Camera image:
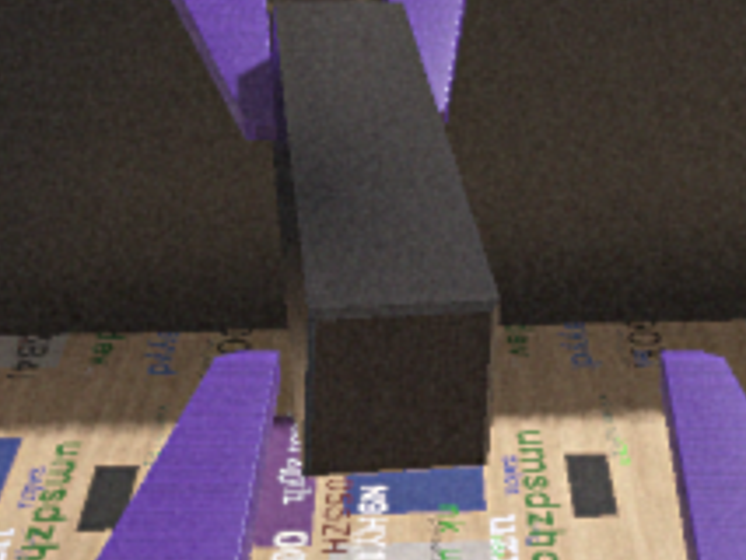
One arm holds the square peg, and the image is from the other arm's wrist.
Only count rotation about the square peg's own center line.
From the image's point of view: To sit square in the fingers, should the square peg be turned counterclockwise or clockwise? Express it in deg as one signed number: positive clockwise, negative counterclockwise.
-2
